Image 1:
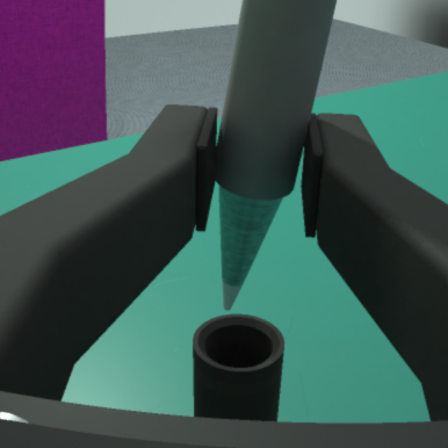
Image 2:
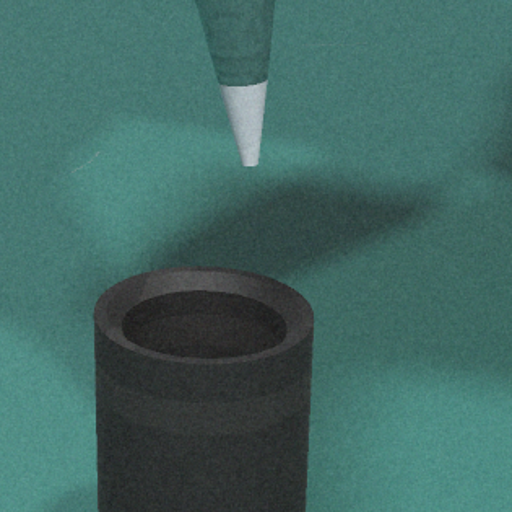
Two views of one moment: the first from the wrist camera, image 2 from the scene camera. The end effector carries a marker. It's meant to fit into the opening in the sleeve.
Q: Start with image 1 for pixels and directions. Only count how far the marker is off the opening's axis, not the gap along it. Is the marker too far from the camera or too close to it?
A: Too close to the camera, by 6 mm.

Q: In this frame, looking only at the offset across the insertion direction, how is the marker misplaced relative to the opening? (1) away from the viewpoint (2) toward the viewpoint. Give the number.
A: 2

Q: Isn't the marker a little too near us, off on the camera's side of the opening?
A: Yes

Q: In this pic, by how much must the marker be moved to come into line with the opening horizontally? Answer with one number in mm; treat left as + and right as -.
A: -3 mm

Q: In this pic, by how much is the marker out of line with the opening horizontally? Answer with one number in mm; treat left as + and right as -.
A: +3 mm

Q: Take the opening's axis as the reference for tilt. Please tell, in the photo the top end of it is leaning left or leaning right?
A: right

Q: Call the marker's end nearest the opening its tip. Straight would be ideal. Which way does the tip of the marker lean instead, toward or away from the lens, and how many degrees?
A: Away from the lens, 3°

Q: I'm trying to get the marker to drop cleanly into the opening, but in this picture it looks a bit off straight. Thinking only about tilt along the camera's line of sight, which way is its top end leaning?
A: Toward the camera
